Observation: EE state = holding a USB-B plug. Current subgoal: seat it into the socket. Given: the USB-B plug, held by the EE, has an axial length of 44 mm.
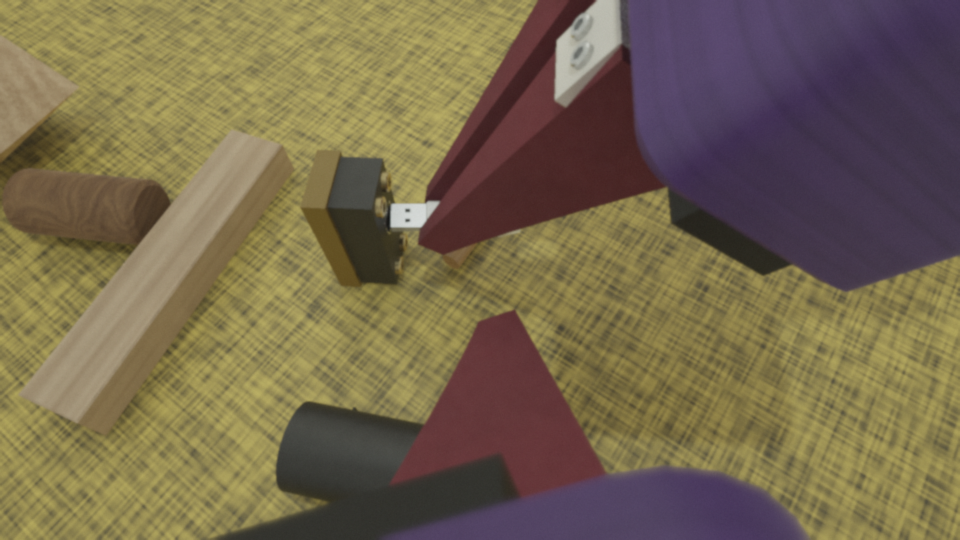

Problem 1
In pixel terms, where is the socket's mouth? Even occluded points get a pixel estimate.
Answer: [389, 219]
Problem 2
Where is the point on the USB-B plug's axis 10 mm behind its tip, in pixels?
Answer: [421, 219]
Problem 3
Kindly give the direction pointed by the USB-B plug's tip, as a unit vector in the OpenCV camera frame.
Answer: [-1.00, 0.01, -0.04]
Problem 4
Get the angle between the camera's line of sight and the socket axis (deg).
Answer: 76 deg
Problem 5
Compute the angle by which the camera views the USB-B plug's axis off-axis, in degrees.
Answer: 84 deg
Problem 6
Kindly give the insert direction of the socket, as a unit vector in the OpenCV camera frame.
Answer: [-0.99, -0.06, 0.09]
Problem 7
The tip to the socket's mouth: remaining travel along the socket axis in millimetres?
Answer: 0.8 mm
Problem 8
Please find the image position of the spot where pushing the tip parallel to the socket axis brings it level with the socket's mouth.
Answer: [389, 219]
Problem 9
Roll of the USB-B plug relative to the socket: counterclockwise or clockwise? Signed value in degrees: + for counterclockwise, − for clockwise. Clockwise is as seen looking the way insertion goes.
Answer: 14
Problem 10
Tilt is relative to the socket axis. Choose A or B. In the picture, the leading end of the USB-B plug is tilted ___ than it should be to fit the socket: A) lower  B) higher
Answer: A
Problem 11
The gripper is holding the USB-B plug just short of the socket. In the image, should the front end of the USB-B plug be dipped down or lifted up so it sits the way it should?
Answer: up
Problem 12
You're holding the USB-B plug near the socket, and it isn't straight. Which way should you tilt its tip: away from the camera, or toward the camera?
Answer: away
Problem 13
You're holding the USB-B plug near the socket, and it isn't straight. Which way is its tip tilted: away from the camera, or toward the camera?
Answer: toward
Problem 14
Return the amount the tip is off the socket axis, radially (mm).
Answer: 0.2 mm
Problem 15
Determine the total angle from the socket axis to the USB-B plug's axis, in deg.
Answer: 8 deg
